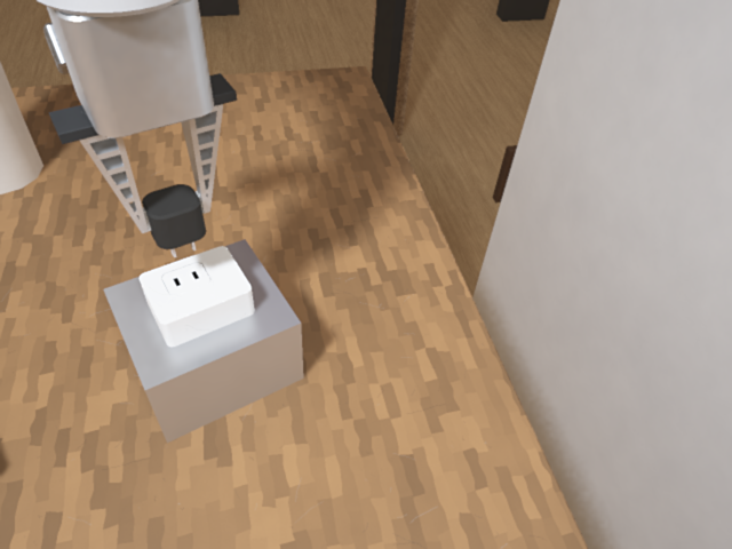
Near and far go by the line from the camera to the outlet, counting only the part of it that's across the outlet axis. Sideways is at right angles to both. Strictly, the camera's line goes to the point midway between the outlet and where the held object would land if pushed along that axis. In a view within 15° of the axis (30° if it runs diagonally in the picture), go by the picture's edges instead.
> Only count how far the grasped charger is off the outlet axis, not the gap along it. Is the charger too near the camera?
Yes
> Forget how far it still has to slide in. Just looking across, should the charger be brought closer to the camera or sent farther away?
farther away
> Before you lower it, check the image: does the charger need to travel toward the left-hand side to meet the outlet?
Yes
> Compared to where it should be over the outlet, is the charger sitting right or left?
right
